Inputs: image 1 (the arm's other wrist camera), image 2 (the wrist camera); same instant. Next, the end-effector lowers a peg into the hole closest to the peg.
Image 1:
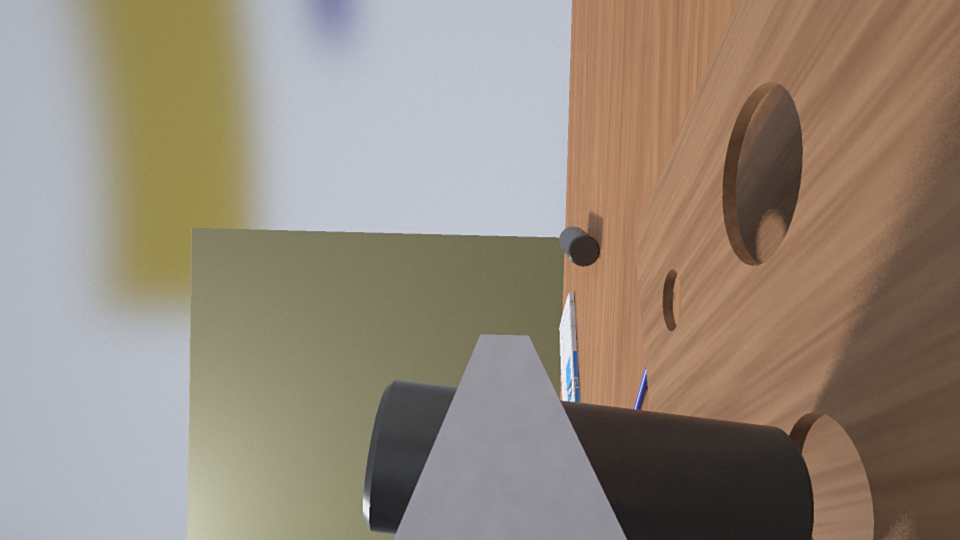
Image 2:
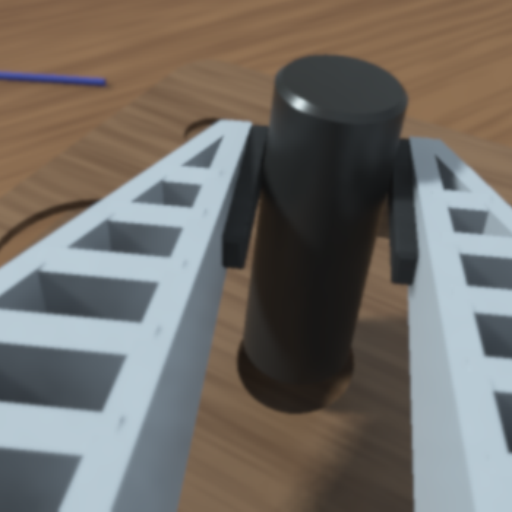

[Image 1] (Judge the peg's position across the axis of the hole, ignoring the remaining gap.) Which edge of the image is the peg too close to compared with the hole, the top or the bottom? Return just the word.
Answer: bottom
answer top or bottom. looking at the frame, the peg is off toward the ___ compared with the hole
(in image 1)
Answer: bottom
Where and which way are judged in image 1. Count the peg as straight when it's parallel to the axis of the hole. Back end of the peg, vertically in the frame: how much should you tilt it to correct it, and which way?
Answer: 5.2°, down
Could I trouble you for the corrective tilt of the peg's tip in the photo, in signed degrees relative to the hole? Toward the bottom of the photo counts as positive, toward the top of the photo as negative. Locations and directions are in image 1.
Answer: -5.2°
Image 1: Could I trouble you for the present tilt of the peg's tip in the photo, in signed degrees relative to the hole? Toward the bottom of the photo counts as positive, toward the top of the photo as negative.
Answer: +5.2°
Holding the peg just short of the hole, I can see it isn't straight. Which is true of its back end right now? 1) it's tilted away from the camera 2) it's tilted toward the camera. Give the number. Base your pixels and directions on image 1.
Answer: 2
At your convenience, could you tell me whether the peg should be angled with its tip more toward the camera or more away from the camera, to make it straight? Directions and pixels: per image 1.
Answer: Toward
